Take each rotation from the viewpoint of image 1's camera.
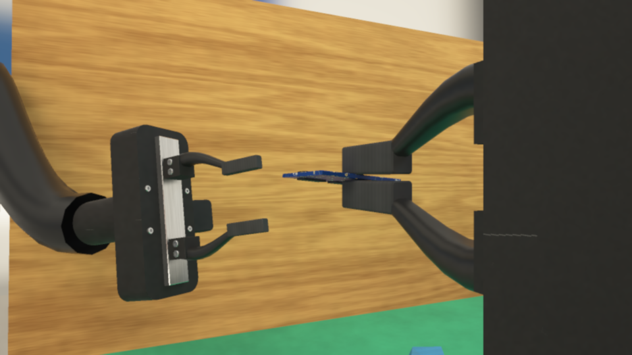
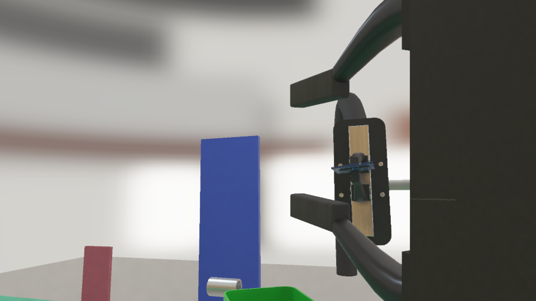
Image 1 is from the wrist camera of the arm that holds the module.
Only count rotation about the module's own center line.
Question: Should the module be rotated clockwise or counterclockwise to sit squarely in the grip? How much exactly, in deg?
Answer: counterclockwise, 6°
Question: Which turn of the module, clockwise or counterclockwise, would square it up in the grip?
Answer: counterclockwise
